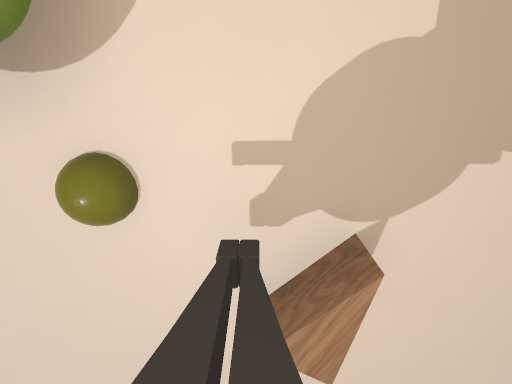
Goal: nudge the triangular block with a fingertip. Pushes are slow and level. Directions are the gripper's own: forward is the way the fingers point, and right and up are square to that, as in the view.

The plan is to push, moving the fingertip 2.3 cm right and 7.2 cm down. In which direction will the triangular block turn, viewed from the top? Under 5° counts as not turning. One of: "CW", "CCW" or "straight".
CCW

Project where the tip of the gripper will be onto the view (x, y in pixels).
(284, 362)
